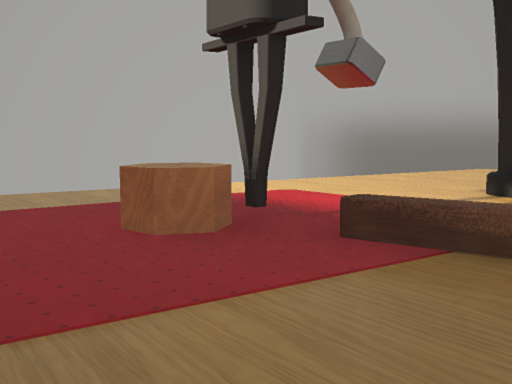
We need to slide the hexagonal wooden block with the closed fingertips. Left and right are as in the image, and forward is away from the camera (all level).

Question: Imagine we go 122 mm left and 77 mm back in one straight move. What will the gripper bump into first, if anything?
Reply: The hexagonal wooden block
